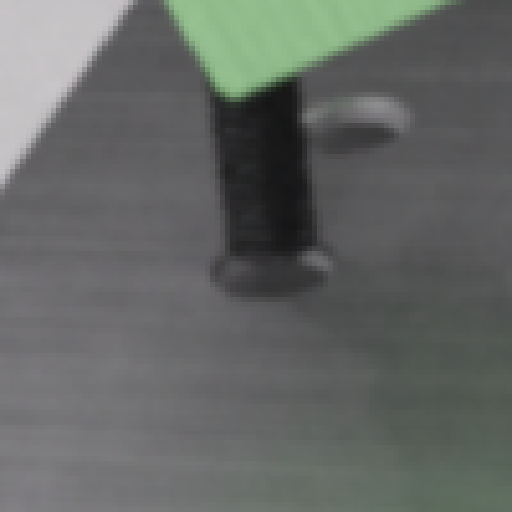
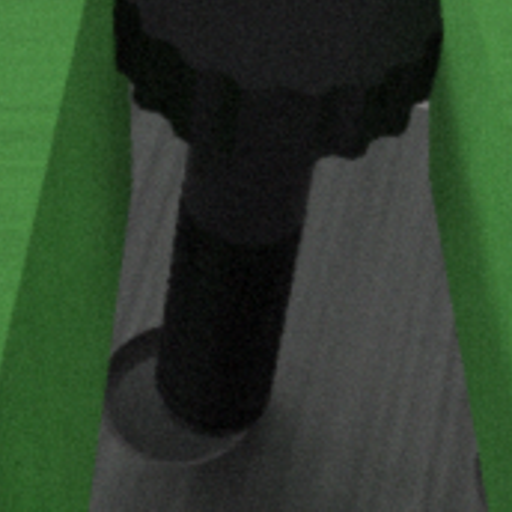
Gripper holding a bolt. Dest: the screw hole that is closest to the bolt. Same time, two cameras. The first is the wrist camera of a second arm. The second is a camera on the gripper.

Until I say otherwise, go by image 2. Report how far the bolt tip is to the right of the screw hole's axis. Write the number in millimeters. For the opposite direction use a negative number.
2
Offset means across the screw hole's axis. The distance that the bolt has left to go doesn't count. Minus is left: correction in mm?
-2 mm
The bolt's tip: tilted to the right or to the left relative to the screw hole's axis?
Left
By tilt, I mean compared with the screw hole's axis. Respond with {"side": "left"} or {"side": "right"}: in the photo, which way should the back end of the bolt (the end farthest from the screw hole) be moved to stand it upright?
{"side": "left"}
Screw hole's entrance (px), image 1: [273, 266]
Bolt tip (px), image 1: [273, 247]
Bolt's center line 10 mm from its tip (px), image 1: [259, 135]
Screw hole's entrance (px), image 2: [178, 392]
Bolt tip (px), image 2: [212, 386]
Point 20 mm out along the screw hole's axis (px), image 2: [174, 188]
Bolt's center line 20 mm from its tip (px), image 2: [246, 183]
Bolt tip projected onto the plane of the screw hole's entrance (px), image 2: [212, 392]
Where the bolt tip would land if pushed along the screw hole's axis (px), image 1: [274, 253]
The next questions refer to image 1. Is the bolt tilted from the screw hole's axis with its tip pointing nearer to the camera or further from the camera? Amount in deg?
6° nearer
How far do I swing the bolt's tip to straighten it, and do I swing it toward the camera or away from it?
6°, away from the camera
